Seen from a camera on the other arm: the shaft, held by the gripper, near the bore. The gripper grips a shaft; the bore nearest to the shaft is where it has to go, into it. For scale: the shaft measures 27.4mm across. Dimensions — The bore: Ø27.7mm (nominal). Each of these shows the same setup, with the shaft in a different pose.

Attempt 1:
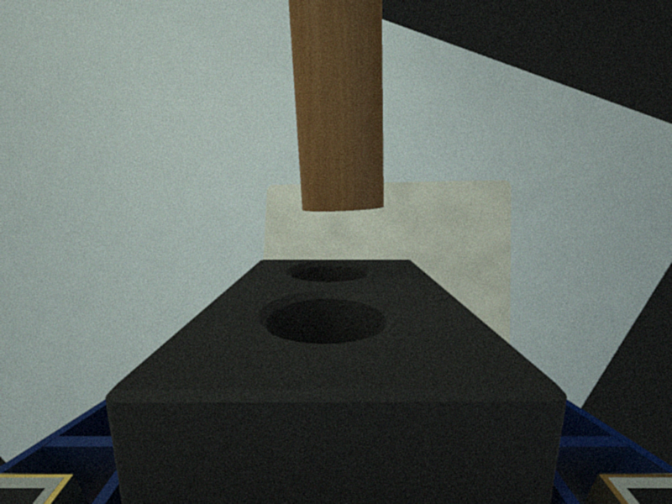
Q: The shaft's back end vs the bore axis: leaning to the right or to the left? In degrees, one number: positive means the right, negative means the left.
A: -2.4
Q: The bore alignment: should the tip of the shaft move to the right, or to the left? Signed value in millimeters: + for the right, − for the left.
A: -4.7
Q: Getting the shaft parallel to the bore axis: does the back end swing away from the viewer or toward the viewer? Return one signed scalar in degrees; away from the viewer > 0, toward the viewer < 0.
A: 1.4
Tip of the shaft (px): (342, 208)
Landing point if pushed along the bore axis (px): (342, 272)

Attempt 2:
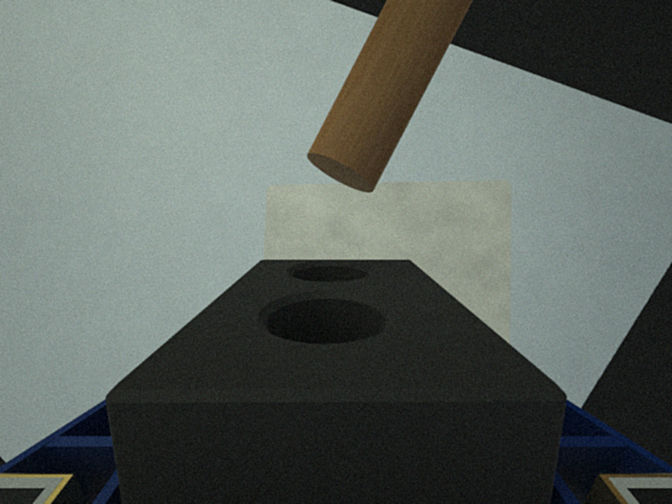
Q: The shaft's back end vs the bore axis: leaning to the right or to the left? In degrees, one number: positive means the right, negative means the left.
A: 27.6
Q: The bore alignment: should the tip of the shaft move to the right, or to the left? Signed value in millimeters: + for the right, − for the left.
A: -3.9
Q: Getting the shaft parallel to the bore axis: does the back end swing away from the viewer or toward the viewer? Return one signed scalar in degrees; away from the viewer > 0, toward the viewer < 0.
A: -10.1
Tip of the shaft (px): (340, 173)
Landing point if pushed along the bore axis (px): (340, 265)

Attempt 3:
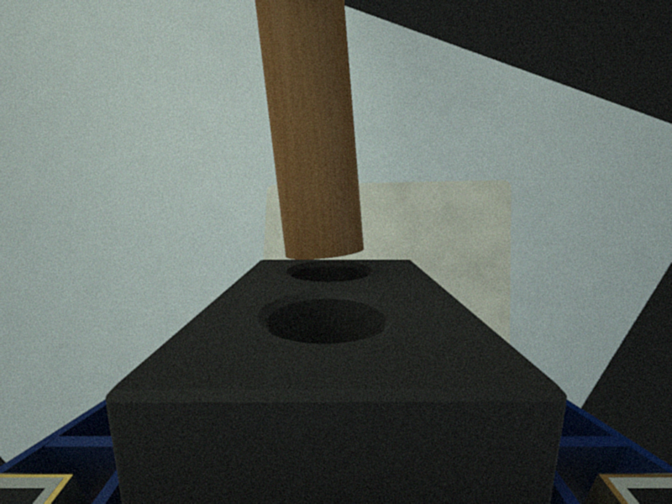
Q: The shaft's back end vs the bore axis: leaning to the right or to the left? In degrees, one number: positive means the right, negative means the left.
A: -5.2
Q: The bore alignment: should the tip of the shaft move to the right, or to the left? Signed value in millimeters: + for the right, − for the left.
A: 1.6
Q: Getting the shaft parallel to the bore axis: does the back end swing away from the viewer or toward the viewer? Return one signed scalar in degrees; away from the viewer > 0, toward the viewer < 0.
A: -2.0
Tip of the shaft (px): (324, 251)
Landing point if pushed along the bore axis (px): (325, 272)

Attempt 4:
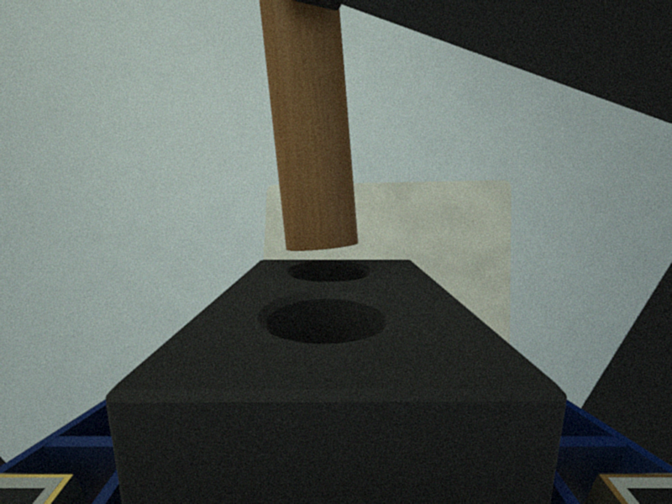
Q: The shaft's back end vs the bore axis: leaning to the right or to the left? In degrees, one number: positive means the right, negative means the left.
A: -4.9
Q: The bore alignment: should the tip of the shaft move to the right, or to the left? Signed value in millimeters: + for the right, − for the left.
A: 2.6
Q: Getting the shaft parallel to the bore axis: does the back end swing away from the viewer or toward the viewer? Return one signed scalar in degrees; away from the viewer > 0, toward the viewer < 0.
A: -4.0
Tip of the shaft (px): (322, 245)
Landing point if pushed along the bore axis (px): (322, 266)

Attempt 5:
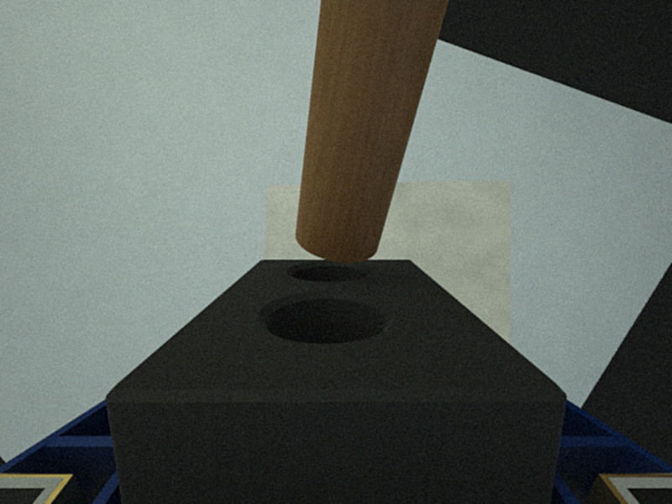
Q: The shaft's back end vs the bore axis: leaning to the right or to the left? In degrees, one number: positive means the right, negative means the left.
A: 9.4
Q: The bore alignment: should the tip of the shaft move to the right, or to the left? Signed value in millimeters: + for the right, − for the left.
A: -2.6
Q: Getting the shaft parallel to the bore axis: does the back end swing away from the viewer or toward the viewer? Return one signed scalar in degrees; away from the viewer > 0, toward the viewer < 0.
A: 21.6
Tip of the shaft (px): (337, 238)
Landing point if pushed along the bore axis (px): (337, 276)

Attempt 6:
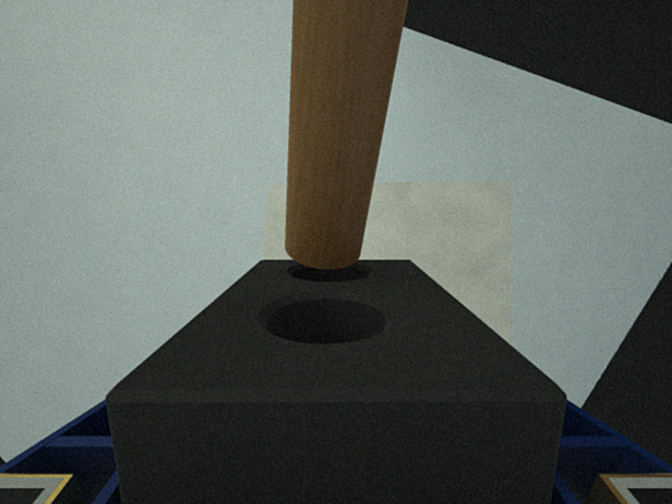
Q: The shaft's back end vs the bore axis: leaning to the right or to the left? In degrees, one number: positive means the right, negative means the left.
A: 6.1
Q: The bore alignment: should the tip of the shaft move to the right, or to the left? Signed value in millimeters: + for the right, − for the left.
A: 2.3
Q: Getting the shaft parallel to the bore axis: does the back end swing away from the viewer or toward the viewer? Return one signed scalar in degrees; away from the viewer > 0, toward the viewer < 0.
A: 20.6
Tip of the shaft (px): (323, 247)
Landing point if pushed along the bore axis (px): (323, 269)

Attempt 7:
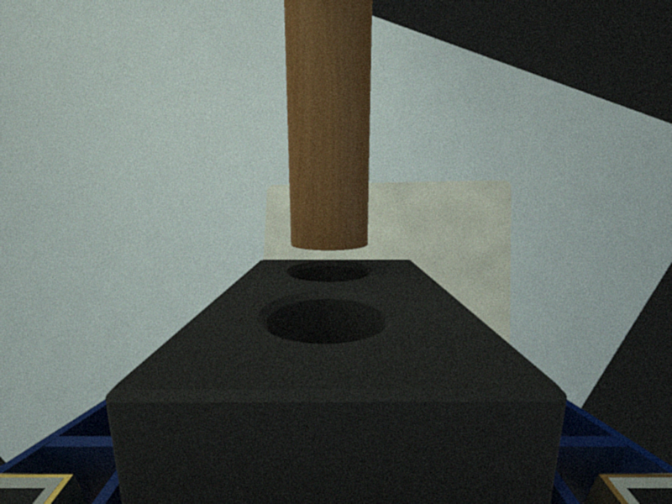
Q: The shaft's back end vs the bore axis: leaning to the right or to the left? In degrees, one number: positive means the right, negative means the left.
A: 0.0
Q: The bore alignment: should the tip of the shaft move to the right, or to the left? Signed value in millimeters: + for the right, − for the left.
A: 0.0
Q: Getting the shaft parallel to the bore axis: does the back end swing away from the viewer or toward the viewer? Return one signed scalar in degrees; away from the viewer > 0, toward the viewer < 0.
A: 0.0
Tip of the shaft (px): (329, 243)
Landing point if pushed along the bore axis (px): (329, 269)

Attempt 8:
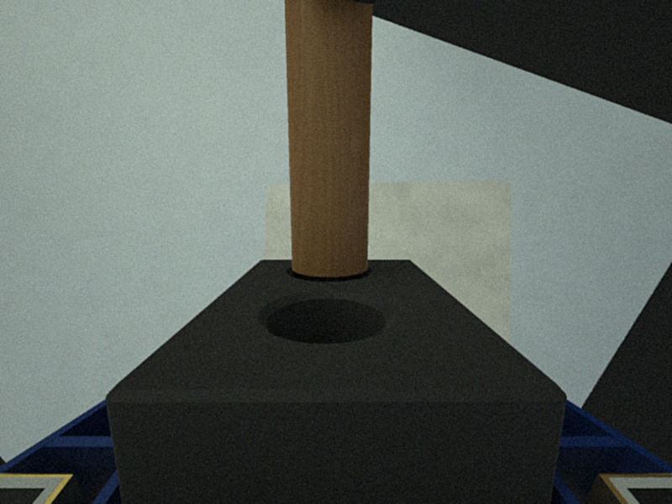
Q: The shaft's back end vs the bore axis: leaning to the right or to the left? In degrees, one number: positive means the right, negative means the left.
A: 0.0
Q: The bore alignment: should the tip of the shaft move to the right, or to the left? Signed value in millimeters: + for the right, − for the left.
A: -0.1
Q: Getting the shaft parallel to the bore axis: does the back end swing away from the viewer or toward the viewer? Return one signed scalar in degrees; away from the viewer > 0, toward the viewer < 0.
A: 0.0
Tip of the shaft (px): (329, 266)
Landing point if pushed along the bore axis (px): (329, 269)
